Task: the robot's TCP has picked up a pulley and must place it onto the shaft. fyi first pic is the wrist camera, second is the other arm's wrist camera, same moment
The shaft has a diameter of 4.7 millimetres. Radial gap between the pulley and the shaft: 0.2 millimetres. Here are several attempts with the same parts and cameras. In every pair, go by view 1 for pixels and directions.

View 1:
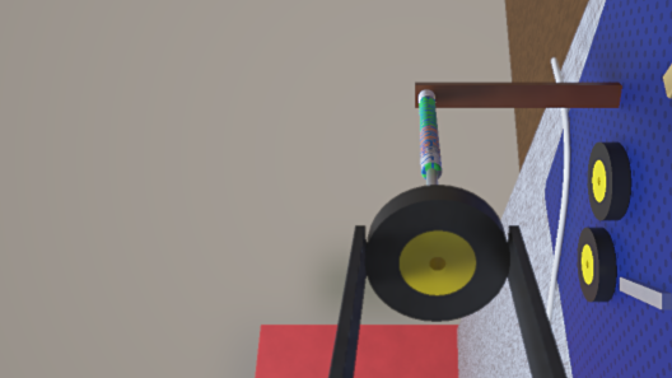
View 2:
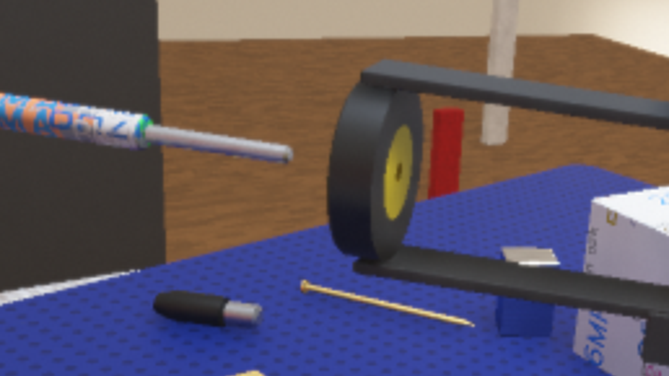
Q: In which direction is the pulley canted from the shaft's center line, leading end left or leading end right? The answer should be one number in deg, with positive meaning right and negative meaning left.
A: 0

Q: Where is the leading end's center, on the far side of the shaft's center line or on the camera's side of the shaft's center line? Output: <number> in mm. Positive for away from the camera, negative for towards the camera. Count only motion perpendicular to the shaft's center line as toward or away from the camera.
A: 0

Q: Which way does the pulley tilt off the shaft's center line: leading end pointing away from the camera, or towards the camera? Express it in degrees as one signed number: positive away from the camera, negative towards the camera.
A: 0
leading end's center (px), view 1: (436, 245)
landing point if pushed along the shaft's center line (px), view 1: (434, 218)

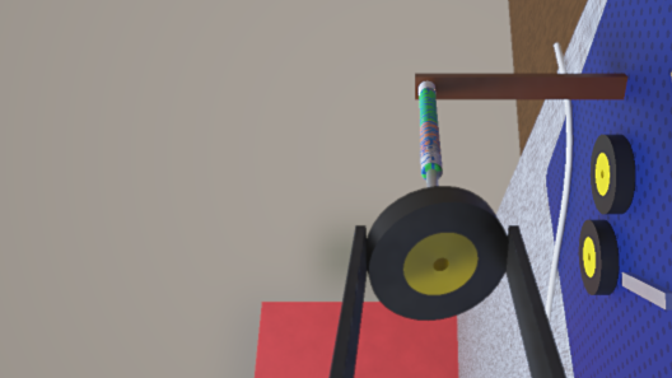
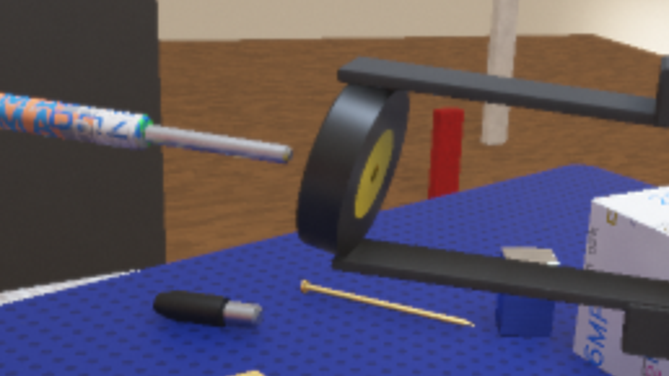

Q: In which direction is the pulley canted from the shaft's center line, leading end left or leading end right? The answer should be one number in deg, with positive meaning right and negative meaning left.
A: -12

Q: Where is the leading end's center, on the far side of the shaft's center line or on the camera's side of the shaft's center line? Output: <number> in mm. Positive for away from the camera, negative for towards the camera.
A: 0

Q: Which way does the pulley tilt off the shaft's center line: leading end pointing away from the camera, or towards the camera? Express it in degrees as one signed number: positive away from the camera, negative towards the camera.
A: -1
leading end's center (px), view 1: (433, 244)
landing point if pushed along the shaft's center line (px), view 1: (432, 225)

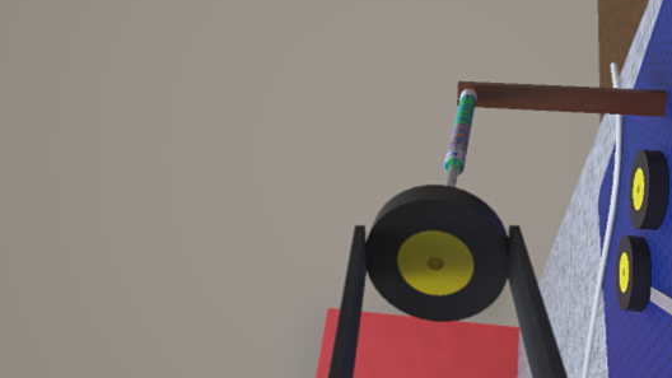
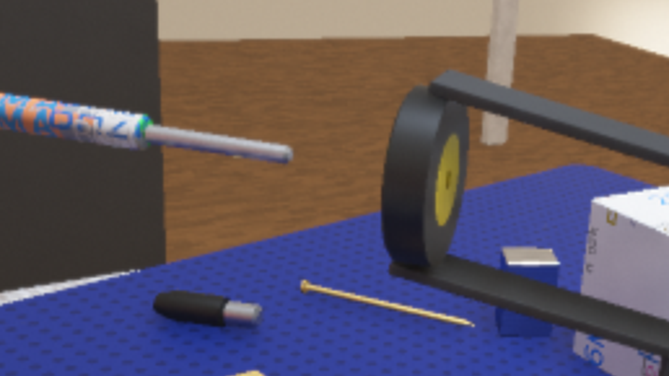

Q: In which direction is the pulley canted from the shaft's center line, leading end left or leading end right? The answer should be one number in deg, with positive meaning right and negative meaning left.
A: 0

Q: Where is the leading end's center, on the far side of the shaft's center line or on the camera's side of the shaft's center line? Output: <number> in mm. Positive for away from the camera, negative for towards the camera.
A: -4

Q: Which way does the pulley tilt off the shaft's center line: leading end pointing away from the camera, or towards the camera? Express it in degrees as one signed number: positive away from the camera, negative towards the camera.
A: 0
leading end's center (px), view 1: (439, 245)
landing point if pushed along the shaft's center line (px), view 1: (447, 202)

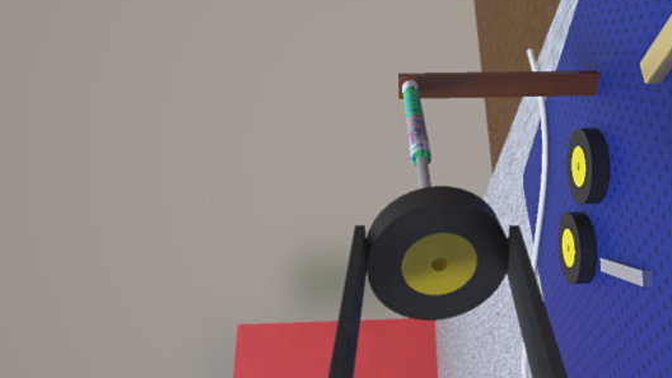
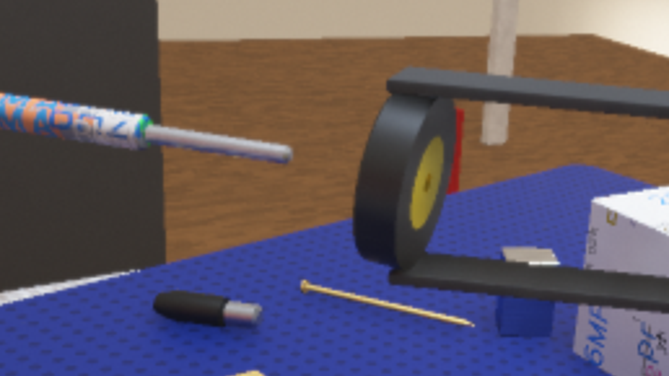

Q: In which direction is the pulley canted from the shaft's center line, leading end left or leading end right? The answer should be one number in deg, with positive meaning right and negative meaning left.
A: -4

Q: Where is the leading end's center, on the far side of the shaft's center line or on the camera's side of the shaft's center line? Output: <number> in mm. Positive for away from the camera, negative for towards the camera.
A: +2

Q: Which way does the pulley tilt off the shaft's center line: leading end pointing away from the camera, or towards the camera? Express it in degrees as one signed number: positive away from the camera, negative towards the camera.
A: -3
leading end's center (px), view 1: (433, 244)
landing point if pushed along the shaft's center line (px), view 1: (428, 206)

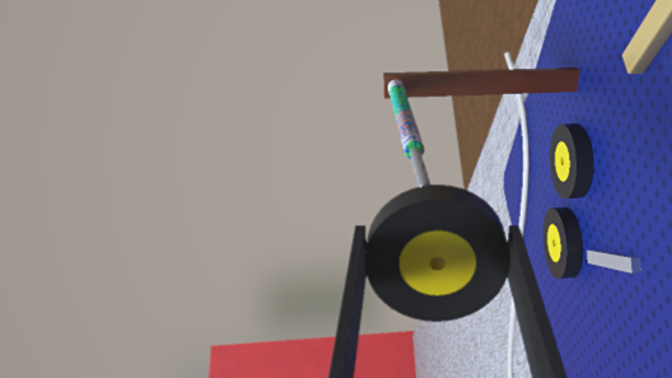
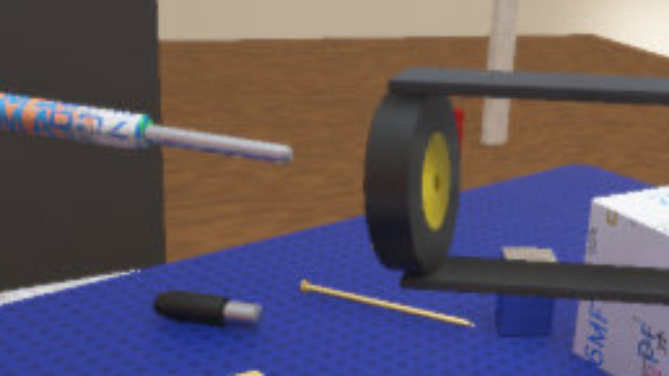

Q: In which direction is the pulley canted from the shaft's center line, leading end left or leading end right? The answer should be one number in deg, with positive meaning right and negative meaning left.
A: +6

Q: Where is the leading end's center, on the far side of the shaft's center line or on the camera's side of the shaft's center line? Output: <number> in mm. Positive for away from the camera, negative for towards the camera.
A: +6
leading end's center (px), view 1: (436, 245)
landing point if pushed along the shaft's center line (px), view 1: (425, 204)
